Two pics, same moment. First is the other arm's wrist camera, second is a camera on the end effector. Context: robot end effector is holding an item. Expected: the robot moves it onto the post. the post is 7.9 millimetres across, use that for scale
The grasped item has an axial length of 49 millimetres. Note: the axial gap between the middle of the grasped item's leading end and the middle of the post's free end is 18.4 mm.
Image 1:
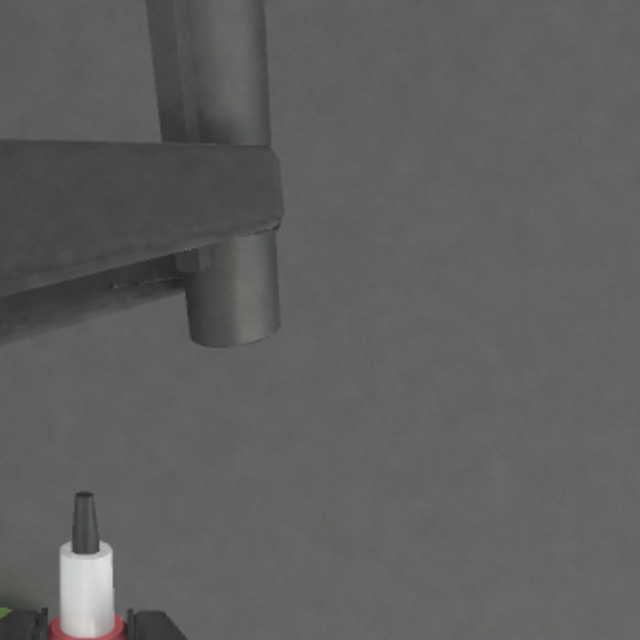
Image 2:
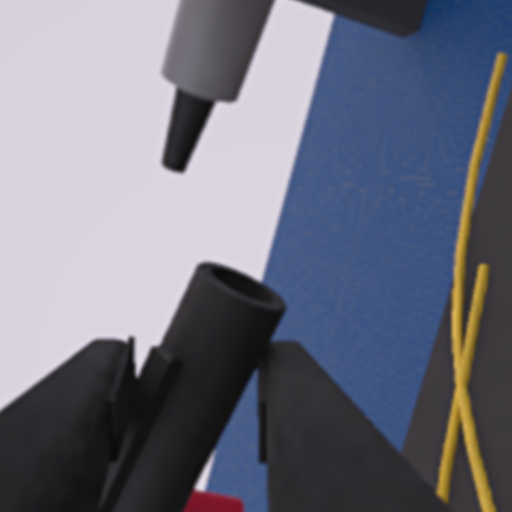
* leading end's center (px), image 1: [234, 332]
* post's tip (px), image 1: [84, 494]
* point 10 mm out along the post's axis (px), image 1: [82, 419]
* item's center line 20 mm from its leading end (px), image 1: [221, 165]
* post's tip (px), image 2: [173, 167]
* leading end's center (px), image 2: [243, 284]
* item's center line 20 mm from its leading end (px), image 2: [176, 421]
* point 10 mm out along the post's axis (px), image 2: [142, 262]
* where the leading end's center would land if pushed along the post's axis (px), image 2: [297, 145]
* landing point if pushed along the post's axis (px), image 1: [226, 465]
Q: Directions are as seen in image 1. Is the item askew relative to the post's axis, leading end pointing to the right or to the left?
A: right
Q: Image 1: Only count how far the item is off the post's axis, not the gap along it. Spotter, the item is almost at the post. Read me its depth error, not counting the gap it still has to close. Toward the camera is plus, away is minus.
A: -14 mm
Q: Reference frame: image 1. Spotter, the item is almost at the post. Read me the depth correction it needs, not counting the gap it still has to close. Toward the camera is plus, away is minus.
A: +14 mm
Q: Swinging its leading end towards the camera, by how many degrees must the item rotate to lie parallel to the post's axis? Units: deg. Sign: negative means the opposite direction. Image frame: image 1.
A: 7
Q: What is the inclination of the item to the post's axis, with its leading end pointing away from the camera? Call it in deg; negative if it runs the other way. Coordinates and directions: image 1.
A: 7
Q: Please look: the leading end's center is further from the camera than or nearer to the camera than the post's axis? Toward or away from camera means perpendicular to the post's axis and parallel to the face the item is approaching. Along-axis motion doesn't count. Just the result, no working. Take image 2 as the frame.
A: further
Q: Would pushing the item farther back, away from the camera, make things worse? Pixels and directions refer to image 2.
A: Yes
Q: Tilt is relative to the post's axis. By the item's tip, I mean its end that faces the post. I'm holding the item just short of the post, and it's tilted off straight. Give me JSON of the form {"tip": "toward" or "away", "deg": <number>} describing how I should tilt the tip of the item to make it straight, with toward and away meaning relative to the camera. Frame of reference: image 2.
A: {"tip": "toward", "deg": 10}
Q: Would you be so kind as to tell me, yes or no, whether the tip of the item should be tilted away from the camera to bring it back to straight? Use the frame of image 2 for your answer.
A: No
